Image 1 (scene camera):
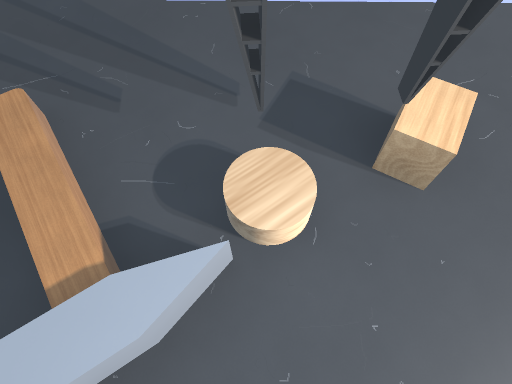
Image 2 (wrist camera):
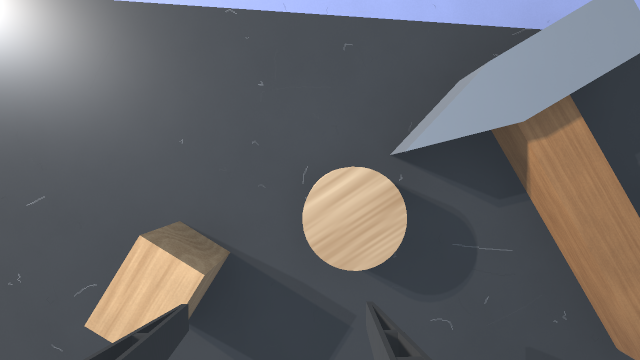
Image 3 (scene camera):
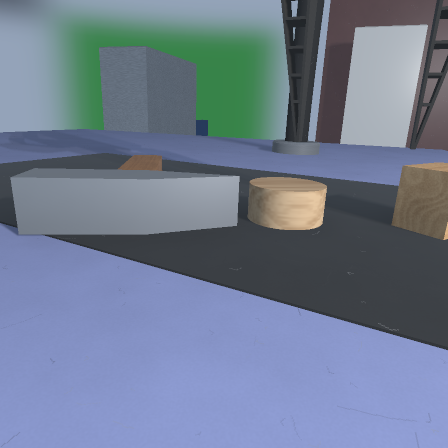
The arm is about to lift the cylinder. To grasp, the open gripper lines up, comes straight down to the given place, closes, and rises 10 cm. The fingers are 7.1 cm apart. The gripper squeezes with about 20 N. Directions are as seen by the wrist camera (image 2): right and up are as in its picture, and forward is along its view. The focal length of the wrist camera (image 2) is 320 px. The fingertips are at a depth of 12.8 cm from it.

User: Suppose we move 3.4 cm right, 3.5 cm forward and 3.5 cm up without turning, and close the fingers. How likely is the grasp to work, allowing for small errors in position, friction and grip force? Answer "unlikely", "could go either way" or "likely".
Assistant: likely

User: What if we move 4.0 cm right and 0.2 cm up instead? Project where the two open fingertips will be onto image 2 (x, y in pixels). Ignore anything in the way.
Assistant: (289, 313) and (466, 310)

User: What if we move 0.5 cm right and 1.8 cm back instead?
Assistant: (182, 339) and (388, 336)
